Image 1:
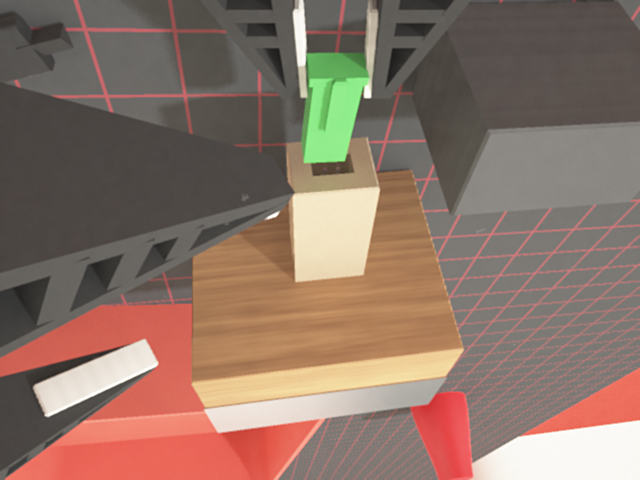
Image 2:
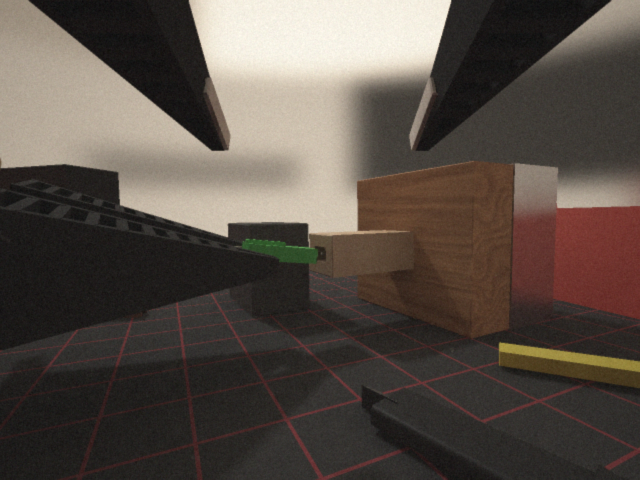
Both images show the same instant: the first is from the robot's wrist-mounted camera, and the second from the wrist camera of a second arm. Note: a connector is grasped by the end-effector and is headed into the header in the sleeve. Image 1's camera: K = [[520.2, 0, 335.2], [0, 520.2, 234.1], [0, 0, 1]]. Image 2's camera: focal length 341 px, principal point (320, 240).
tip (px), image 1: (322, 152)
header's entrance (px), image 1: (331, 164)
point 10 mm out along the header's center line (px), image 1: (333, 133)
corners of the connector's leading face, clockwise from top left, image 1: (301, 142), (340, 141), (344, 161), (303, 163)
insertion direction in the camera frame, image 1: [-0.05, 0.55, 0.84]
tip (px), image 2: (312, 255)
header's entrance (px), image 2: (319, 254)
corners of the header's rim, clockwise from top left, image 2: (314, 245), (325, 247), (325, 263), (314, 260)
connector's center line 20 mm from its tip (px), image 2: (261, 252)
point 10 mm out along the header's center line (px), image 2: (296, 255)
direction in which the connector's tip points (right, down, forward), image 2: [0.90, 0.08, 0.42]
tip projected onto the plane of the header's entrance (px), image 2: (322, 254)
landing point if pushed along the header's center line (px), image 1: (322, 165)
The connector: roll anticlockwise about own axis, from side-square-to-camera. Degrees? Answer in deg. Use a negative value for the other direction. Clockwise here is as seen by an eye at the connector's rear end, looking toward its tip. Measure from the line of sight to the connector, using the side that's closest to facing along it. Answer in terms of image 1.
15.6
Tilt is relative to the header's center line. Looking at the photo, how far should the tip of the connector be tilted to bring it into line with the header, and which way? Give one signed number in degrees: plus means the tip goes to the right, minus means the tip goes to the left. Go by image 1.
4.6°
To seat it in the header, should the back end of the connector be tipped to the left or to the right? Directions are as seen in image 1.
left
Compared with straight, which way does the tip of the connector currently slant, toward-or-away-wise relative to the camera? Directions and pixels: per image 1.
Away from the camera
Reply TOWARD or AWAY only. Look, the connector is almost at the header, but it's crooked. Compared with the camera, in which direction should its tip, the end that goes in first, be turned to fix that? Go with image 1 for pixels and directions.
TOWARD
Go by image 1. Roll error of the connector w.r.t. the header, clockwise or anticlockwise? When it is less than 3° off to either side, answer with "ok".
ok
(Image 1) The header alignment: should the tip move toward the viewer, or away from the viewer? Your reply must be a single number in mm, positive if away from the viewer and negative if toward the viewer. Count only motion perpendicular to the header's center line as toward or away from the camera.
0.4
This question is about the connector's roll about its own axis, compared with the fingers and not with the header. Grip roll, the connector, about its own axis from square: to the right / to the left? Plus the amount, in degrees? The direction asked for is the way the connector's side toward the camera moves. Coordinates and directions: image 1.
right, 8.1°
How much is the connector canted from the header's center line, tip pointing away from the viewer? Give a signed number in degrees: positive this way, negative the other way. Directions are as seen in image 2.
-2.5
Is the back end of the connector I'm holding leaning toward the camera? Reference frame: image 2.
No.
